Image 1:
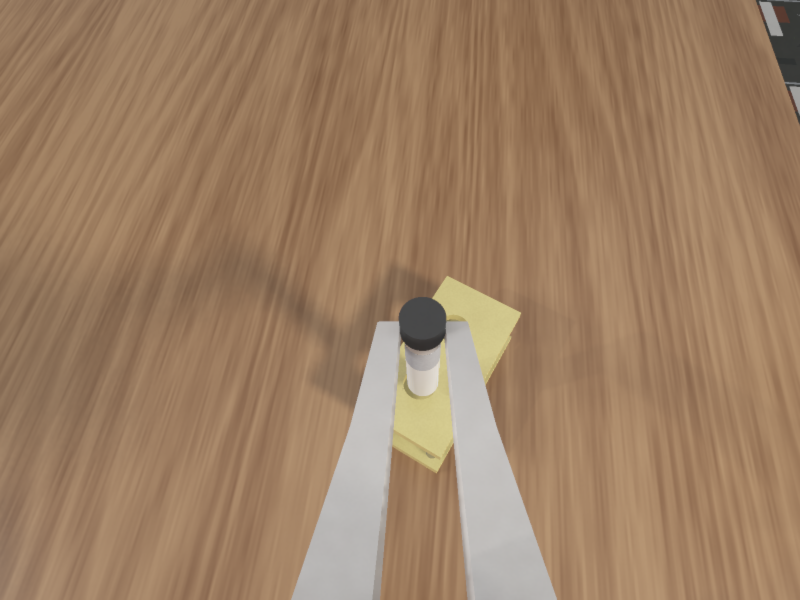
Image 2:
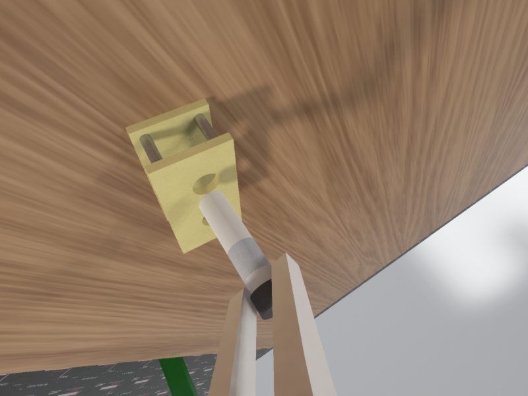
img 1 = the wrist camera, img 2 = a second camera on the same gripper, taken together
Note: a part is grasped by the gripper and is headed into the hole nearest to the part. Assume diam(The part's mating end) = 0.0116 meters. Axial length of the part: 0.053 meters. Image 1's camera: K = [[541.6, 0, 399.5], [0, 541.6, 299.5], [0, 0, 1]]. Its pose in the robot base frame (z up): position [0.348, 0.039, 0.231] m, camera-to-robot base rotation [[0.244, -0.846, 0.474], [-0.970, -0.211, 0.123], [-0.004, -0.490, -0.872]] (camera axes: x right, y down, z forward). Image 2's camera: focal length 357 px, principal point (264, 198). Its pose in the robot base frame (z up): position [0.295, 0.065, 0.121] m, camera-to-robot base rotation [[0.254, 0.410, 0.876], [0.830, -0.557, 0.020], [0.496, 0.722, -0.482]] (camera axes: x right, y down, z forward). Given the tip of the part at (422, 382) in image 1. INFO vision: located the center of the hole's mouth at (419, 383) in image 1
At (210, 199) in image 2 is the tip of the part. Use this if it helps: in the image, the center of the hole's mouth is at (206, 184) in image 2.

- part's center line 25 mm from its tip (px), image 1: (422, 356)
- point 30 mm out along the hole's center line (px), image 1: (422, 353)
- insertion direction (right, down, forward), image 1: [0.00, 0.49, 0.87]
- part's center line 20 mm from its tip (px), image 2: (233, 235)
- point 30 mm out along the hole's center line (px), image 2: (237, 237)
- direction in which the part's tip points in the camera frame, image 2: [-0.52, -0.70, 0.49]
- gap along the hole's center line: 9.7 mm
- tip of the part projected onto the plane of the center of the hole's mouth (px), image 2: (201, 183)
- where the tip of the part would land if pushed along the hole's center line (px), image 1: (422, 391)
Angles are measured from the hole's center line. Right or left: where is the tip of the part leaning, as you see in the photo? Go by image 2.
left
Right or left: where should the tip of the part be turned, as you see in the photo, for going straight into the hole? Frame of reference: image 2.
right
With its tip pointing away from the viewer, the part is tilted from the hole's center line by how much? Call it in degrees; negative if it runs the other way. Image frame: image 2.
1
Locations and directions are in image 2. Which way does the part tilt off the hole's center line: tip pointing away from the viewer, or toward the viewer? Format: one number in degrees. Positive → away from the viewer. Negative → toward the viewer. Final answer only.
1
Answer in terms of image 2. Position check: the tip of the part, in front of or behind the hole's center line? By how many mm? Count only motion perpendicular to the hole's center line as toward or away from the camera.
in front, 2.6 mm
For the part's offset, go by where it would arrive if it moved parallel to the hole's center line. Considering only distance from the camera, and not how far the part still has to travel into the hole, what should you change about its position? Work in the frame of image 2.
Move it farther from the camera
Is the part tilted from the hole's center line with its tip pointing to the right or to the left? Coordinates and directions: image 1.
right
